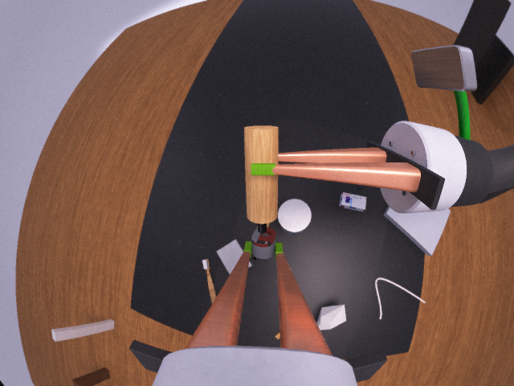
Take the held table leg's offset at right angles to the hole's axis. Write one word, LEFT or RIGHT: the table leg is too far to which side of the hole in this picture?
LEFT
